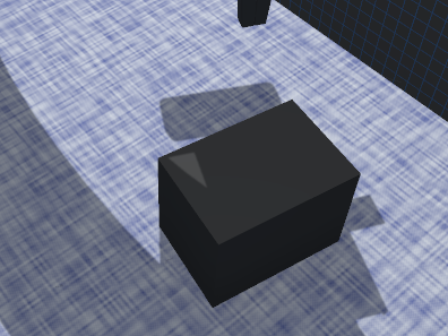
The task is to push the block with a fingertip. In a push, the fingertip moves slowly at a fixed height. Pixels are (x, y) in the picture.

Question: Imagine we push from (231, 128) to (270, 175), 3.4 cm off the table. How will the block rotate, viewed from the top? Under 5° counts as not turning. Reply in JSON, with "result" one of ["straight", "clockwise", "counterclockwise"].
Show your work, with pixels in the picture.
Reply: In the picture, it goes mostly down.
The center of mass is at (252, 201).
The push's line passes right of the center of mass.
Pushing down, right of the center of mass, turns it clockwise.
Answer: {"result": "clockwise"}
